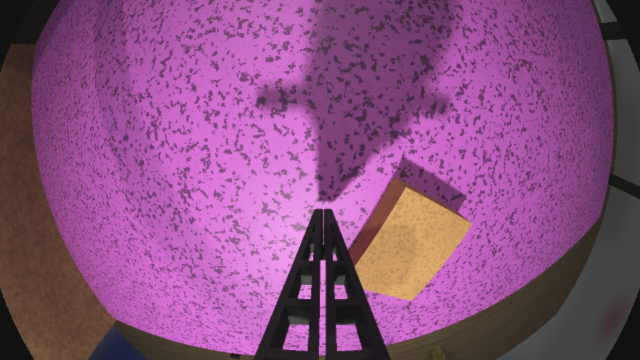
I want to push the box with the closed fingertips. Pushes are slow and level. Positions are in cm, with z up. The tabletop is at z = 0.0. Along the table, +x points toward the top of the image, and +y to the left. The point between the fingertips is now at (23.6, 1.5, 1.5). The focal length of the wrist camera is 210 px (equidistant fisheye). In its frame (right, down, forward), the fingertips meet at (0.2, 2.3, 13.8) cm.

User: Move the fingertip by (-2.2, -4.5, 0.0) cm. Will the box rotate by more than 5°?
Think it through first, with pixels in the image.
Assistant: The push goes from (323, 215) to (385, 240).
In the image, it goes mostly right.
The center of mass is at (406, 247).
The push's line passes through the center of mass.
Pushing right, through the center of mass, slides it with almost no turn.
Answer: No
